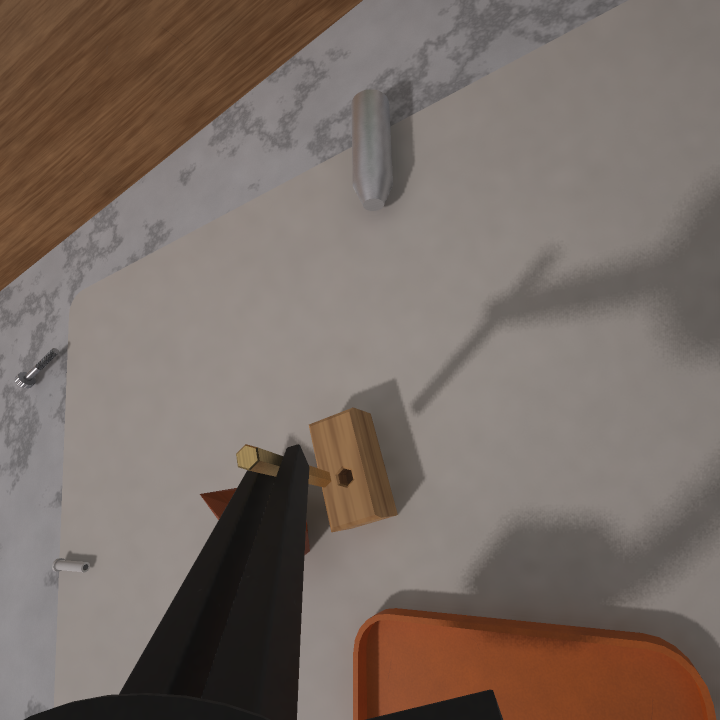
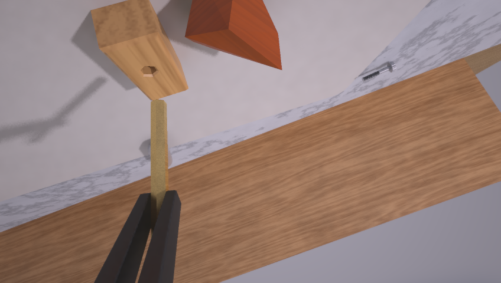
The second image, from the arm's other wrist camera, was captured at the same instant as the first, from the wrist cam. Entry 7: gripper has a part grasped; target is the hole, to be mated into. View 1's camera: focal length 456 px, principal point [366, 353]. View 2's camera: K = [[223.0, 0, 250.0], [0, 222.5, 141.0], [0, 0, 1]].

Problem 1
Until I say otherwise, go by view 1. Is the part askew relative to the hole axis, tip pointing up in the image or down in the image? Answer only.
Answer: down
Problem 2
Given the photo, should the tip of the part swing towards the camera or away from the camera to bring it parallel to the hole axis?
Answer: towards
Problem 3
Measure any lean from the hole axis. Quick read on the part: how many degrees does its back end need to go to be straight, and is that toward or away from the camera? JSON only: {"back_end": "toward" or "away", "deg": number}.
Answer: {"back_end": "away", "deg": 13}
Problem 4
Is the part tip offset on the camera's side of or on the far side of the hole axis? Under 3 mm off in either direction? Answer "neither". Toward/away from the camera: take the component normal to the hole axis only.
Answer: neither
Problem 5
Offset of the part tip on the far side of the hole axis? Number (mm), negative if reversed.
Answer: 0.5
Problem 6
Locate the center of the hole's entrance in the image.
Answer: [344, 476]
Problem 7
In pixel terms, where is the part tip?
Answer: [323, 478]
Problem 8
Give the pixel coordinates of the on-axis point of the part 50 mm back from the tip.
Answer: [283, 467]
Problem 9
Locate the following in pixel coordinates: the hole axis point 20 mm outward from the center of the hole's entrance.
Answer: [324, 476]
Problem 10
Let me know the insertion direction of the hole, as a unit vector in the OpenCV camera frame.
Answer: [0.41, 0.25, 0.88]
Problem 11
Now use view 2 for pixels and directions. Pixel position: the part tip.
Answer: [158, 101]
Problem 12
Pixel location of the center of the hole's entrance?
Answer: [149, 71]
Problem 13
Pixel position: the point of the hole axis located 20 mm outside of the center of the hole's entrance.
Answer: [157, 102]
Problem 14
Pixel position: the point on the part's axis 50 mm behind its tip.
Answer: [159, 197]
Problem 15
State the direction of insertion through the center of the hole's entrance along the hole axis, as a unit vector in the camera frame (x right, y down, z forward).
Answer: [-0.34, -0.91, 0.23]
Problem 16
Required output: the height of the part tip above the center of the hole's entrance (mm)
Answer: 20.3 mm
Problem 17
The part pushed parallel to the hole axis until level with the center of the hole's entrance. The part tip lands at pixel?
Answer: [149, 70]
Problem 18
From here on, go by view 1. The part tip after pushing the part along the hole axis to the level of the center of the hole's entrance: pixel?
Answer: [343, 479]
